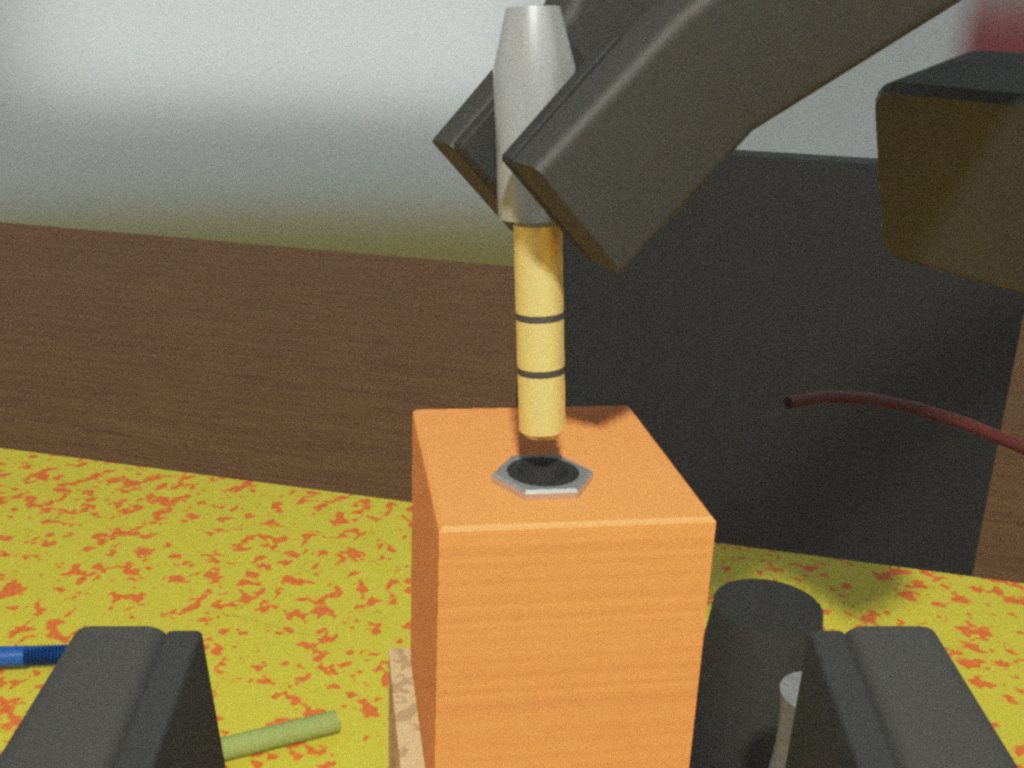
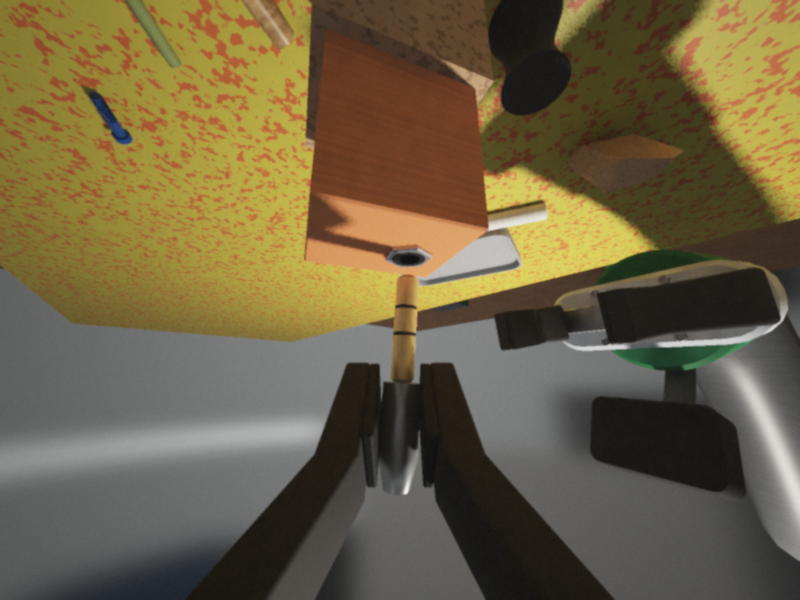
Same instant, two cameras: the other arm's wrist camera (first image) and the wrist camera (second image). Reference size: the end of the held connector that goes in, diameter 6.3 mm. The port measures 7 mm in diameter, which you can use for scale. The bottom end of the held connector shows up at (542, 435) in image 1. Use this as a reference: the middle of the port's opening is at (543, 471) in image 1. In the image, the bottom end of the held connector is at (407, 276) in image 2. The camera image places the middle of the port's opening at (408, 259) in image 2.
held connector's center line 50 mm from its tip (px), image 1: (533, 54)
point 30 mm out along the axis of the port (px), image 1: (554, 259)
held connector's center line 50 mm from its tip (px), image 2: (397, 464)
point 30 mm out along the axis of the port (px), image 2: (409, 361)
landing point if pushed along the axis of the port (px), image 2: (407, 259)
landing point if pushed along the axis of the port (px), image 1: (540, 471)
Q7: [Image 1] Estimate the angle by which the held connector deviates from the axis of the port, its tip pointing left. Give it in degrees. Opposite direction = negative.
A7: -4.0
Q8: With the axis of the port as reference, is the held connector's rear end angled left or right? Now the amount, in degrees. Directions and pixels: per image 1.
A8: left, 4.0°
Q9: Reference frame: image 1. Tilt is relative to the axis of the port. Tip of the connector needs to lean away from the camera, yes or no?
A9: Yes
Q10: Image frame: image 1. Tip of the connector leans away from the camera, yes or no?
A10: No
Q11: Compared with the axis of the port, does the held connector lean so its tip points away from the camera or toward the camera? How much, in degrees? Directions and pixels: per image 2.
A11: toward, 2.5°
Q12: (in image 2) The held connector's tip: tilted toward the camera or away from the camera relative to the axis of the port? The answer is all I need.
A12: toward
